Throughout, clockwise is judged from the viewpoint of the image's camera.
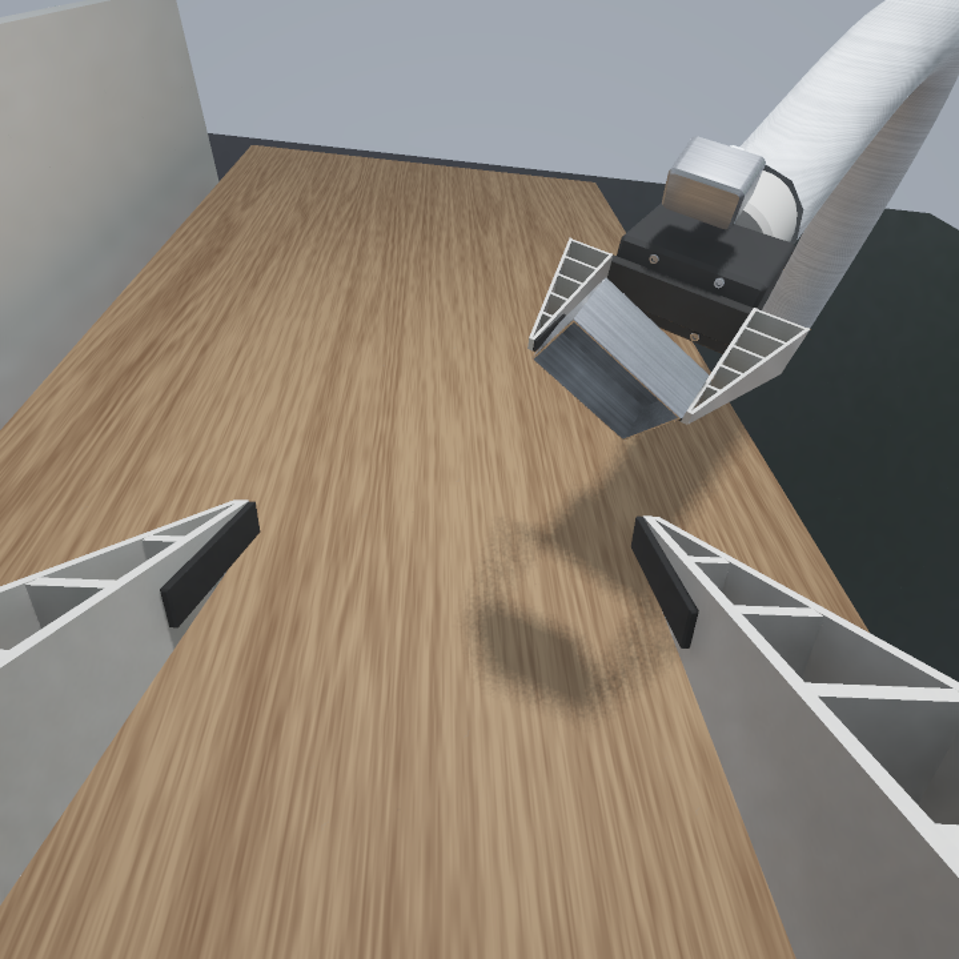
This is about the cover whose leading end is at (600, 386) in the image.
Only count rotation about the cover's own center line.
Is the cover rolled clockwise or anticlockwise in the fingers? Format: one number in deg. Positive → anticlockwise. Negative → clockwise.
-29
